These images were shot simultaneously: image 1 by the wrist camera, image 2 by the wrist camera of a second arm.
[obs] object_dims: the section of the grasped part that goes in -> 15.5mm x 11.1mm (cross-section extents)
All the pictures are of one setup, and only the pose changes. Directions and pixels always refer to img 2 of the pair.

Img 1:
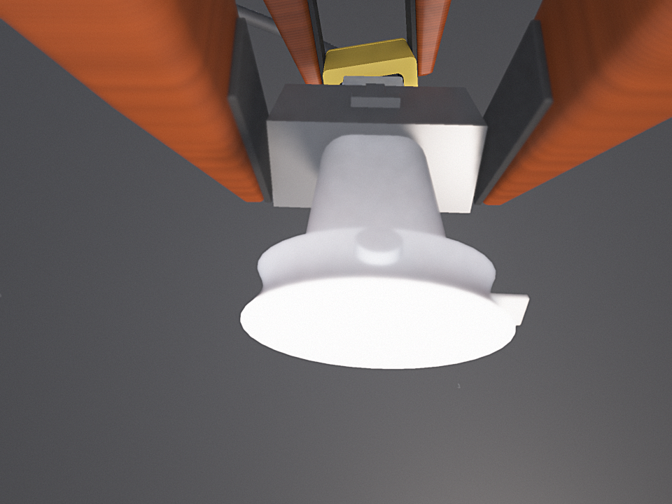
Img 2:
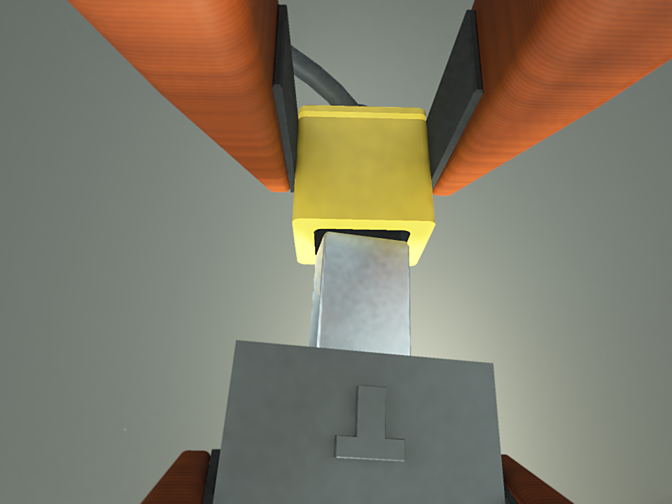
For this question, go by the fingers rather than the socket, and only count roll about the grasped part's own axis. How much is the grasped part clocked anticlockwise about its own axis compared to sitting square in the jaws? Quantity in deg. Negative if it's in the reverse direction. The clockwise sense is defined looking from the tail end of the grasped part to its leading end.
0
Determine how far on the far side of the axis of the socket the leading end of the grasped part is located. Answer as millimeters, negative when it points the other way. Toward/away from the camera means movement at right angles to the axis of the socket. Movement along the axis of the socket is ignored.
-2.1
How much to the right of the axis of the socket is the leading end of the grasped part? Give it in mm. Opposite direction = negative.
0.1
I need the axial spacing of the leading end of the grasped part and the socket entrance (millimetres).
1.7 mm

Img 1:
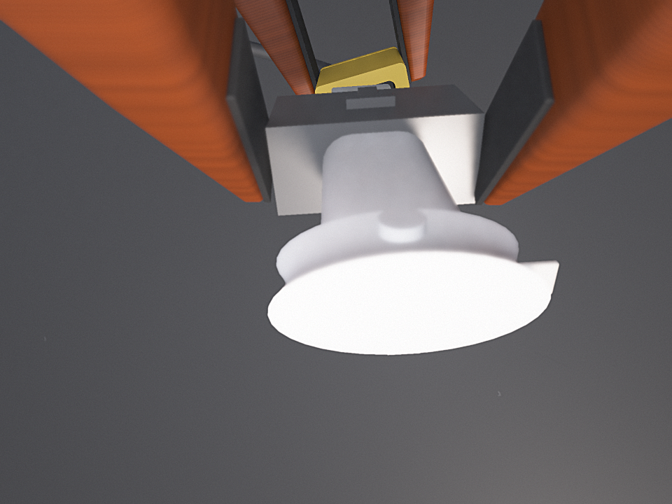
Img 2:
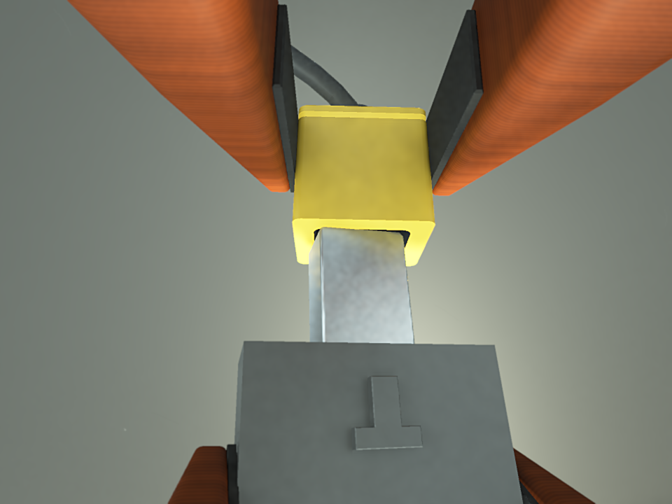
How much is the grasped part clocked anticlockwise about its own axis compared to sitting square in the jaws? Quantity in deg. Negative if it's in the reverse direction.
4
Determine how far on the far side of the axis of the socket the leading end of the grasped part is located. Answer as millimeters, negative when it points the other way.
-2.4
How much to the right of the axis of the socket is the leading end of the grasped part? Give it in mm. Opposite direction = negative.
-1.2
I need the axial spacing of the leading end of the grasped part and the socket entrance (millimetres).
0.6 mm

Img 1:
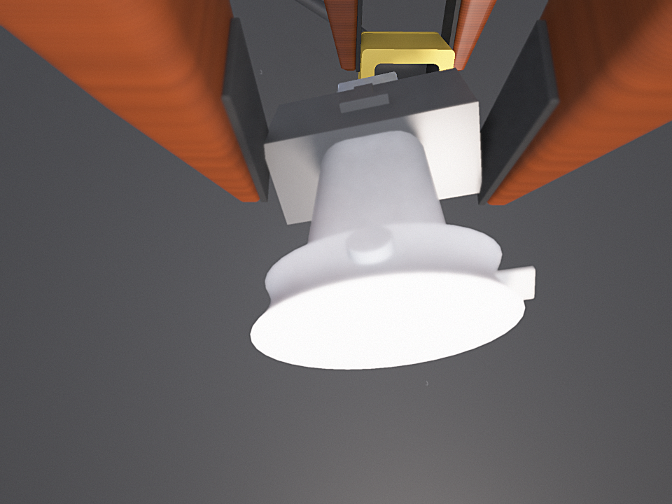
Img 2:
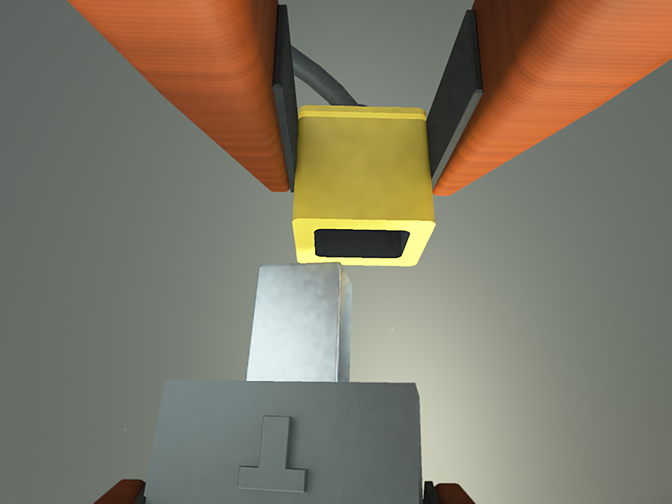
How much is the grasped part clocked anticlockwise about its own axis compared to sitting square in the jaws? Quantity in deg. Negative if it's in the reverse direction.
13
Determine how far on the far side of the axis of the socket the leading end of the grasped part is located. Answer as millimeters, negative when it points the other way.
0.7
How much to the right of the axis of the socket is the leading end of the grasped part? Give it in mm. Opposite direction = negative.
-10.0
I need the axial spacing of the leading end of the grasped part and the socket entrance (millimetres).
5.8 mm
